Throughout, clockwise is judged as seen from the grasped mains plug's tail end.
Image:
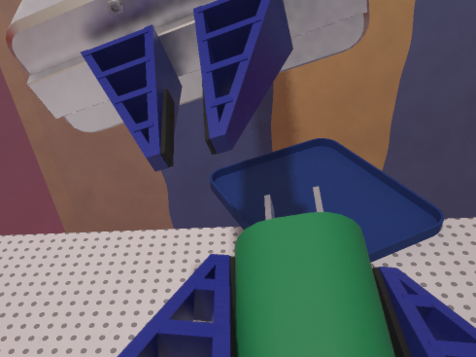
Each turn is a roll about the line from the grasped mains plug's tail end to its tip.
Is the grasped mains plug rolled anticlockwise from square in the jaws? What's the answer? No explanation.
yes

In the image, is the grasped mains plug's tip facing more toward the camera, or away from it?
away

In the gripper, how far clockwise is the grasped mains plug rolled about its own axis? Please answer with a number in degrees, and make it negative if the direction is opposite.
-19
